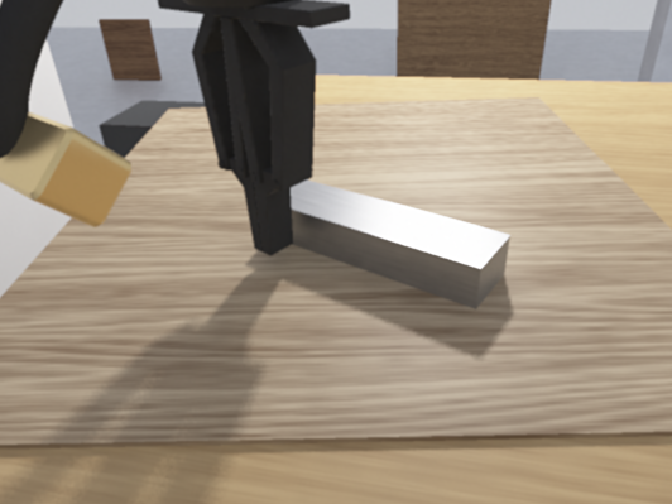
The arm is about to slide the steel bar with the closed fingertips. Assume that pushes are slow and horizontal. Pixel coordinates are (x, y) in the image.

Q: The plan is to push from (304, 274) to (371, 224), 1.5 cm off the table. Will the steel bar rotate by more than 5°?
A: Yes.
